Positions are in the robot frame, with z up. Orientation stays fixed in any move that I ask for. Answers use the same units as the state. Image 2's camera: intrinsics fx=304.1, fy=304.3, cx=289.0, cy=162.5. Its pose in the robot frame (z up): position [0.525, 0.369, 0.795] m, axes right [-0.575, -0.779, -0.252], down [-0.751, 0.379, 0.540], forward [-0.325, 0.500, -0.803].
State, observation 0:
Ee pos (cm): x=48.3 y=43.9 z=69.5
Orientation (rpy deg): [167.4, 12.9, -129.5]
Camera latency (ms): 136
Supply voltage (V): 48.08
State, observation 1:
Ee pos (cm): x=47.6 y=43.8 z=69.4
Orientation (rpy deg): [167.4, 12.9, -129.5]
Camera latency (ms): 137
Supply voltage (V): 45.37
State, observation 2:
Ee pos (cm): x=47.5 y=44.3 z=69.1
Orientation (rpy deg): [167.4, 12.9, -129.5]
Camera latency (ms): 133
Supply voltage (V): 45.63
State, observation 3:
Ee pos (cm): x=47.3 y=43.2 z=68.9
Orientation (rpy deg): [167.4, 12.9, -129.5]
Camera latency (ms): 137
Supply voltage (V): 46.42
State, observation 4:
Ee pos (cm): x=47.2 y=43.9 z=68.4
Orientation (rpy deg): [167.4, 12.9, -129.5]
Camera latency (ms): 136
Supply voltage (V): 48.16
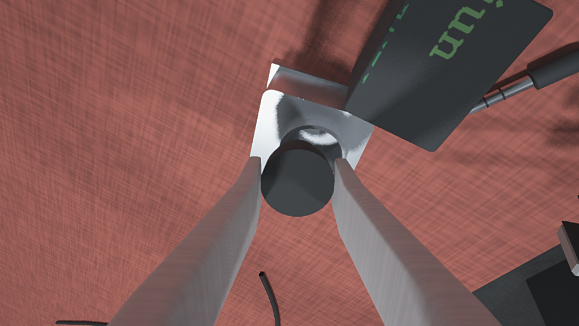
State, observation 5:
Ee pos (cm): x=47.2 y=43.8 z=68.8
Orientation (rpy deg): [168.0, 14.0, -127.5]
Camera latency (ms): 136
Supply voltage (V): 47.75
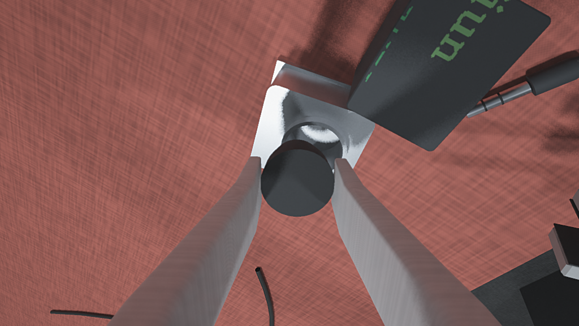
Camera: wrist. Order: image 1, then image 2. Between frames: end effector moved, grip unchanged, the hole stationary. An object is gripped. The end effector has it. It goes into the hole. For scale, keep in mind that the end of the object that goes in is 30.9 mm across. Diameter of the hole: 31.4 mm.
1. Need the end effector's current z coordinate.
68.8 cm
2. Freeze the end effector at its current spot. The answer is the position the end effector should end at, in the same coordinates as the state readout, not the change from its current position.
x=47.2 y=43.8 z=68.8
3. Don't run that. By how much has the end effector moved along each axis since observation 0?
x=-1.1 y=-0.1 z=-0.7
